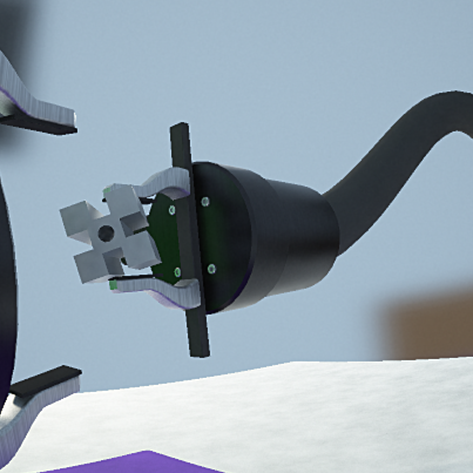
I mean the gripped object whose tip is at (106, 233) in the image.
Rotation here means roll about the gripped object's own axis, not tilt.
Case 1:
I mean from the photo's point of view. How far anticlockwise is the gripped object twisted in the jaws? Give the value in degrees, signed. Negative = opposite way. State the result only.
14

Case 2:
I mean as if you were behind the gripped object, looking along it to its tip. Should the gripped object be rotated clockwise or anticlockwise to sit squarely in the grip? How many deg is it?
Anticlockwise, 14°

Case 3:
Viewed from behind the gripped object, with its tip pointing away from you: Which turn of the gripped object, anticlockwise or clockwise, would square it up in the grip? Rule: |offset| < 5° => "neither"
Anticlockwise
